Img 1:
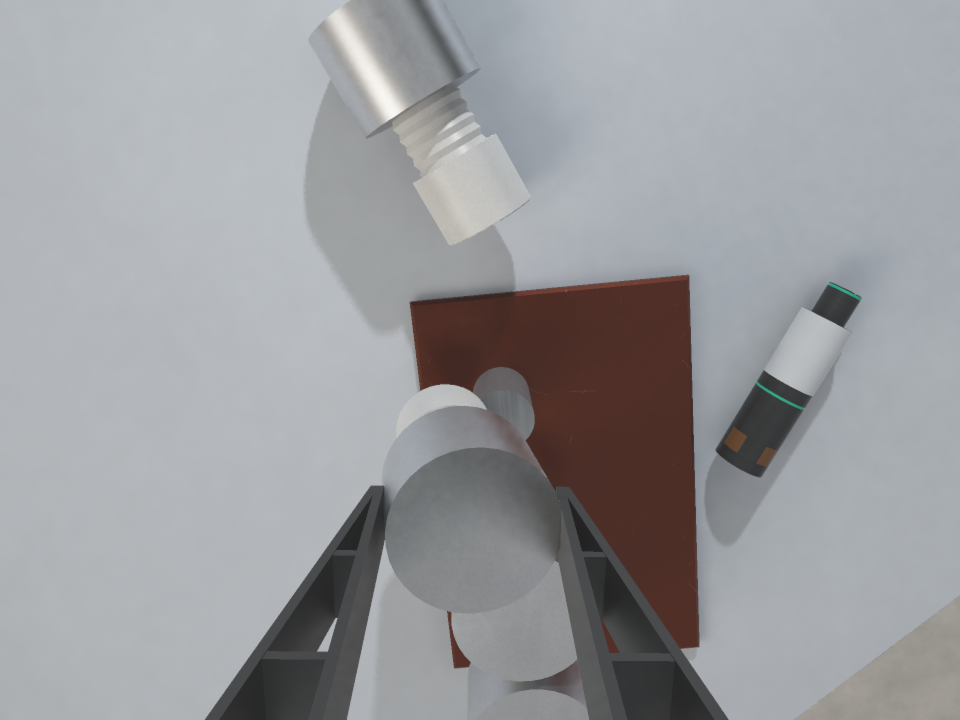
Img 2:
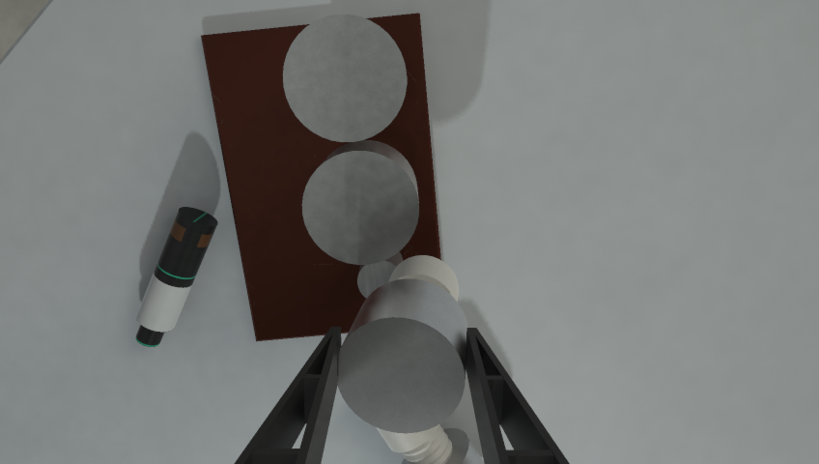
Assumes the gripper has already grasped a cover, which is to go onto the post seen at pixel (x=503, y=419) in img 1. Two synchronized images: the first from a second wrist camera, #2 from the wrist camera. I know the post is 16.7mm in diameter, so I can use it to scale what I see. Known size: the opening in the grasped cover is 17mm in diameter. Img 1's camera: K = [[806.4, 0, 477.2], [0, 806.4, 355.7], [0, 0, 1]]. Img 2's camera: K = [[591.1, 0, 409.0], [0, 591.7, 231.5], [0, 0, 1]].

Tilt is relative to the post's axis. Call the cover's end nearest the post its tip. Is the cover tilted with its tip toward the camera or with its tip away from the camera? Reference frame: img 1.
It's tilted 1.8° with its tip away from the camera.
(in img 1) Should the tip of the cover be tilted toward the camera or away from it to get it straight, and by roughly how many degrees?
Toward the camera, 1.8°
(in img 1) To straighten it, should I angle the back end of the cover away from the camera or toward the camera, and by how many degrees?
Away from the camera, 1.8 degrees
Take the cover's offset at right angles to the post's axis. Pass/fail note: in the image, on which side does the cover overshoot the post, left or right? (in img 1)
Left
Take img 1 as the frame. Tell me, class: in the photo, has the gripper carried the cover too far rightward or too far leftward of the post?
It has carried it too far leftward.
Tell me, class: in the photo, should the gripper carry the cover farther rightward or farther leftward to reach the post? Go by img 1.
It should carry it farther rightward.
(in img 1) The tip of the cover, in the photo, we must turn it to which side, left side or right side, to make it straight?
right
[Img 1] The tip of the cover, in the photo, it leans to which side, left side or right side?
left
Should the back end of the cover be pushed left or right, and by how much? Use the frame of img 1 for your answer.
Left, 7.6°
